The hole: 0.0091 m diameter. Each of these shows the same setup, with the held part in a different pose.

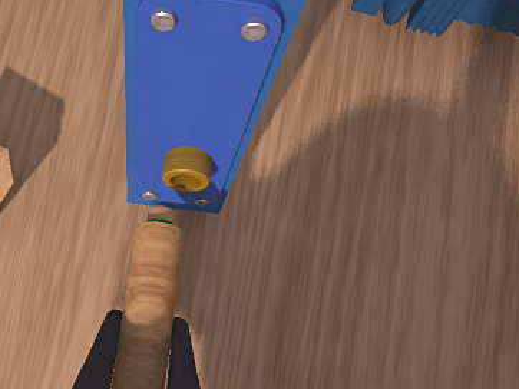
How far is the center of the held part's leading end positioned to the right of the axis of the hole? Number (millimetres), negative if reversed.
-5.7
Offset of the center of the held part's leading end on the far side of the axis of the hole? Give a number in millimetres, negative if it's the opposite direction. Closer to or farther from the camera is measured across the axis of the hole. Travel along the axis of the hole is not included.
+0.4
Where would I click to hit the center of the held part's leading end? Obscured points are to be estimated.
(161, 211)
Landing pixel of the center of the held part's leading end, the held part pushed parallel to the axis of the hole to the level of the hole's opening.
(165, 180)

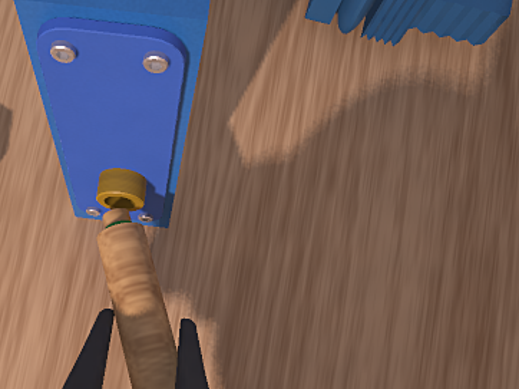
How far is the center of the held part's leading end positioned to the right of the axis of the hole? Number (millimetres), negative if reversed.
-0.8
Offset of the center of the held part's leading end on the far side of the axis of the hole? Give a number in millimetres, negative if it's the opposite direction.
+3.7
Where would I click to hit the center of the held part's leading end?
(115, 214)
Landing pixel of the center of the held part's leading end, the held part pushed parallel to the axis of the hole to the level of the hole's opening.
(116, 207)

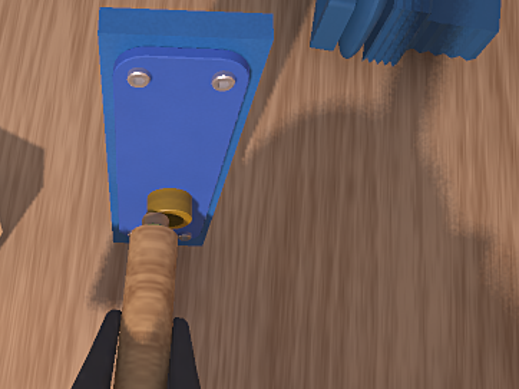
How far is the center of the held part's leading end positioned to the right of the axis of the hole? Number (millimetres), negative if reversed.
-4.0
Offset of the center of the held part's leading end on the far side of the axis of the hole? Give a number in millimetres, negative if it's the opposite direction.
-2.2
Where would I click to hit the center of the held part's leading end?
(155, 219)
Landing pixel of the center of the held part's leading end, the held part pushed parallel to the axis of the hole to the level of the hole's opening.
(155, 217)

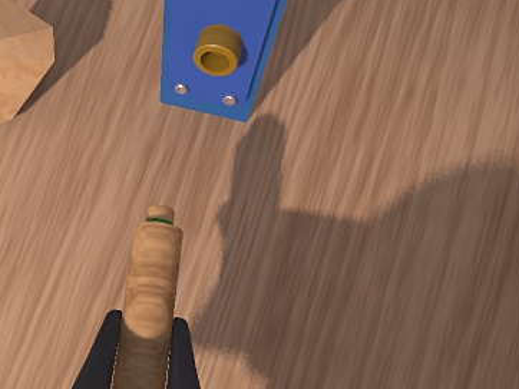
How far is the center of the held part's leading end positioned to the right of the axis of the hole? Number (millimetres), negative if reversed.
-3.5
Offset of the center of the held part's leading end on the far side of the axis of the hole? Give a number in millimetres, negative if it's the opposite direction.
-2.3
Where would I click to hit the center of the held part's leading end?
(161, 210)
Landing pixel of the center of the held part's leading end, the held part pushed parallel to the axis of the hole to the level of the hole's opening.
(204, 54)

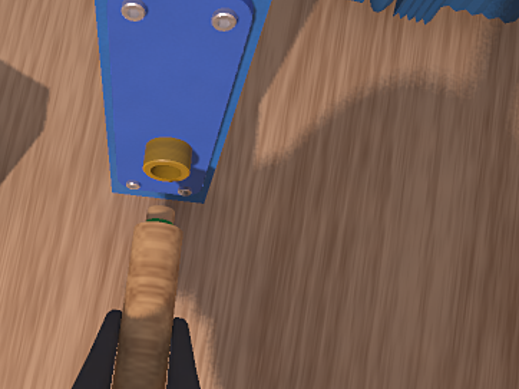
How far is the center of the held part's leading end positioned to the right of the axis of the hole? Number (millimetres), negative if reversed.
0.0
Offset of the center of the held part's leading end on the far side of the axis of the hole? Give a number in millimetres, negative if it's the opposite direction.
0.0
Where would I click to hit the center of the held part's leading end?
(161, 210)
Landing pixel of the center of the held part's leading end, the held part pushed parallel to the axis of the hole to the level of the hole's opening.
(166, 172)

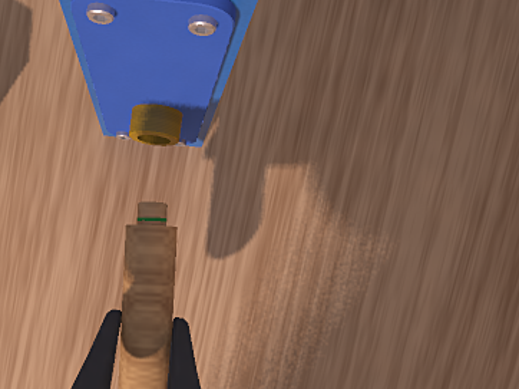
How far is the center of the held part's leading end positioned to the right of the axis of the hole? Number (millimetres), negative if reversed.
+2.0
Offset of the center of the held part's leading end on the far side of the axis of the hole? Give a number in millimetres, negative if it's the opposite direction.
-2.3
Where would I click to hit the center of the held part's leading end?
(152, 203)
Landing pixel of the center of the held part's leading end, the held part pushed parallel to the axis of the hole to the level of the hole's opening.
(161, 138)

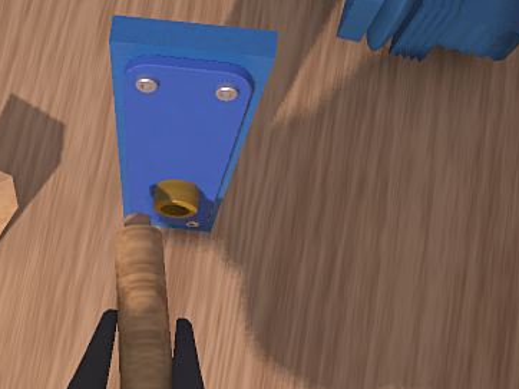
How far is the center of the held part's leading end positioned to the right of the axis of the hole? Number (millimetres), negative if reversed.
-11.1
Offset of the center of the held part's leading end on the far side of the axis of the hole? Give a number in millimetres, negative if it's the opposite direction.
-7.7
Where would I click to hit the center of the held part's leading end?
(137, 219)
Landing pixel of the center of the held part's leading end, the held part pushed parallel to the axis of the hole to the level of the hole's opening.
(140, 196)
